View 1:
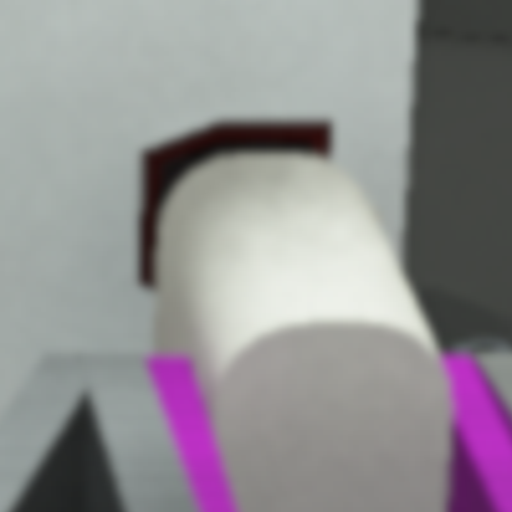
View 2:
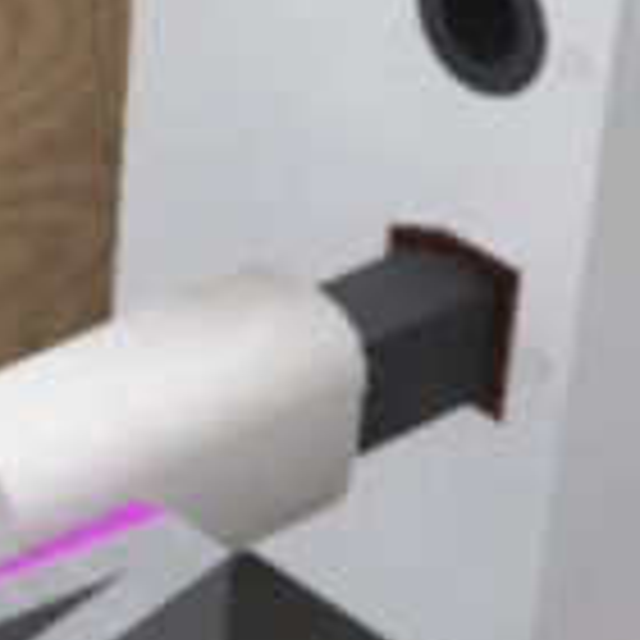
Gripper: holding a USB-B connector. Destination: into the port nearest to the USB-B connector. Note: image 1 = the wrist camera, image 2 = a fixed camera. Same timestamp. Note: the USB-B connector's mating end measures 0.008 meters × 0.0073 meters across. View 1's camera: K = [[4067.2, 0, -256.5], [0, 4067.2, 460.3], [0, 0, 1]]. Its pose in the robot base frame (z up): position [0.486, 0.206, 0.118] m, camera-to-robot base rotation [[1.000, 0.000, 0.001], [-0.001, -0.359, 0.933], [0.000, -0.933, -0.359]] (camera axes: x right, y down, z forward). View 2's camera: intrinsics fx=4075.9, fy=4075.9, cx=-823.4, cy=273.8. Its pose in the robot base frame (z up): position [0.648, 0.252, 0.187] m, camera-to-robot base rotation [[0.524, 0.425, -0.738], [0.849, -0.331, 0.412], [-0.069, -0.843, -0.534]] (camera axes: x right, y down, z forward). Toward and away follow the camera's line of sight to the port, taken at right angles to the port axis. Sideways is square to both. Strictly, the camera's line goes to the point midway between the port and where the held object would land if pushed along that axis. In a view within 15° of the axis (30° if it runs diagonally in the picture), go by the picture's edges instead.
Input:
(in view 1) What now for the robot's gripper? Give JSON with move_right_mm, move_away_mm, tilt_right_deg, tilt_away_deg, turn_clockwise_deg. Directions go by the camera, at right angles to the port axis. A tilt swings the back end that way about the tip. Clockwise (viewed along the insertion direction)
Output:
{"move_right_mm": 0.0, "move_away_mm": 0.0, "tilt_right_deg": 0, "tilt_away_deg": 0, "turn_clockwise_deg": 0}
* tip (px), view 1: [234, 218]
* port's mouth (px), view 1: [233, 217]
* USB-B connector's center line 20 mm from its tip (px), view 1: [280, 343]
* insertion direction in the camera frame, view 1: [0.00, -0.36, 0.93]
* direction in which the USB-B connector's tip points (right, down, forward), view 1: [0.00, -0.36, 0.93]
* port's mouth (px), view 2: [446, 311]
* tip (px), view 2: [445, 312]
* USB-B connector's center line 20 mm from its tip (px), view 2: [190, 431]
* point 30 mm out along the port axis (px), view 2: [57, 492]
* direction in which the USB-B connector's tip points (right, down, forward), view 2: [0.85, -0.33, 0.41]
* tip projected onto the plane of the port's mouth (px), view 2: [447, 311]
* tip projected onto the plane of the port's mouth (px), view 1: [234, 217]
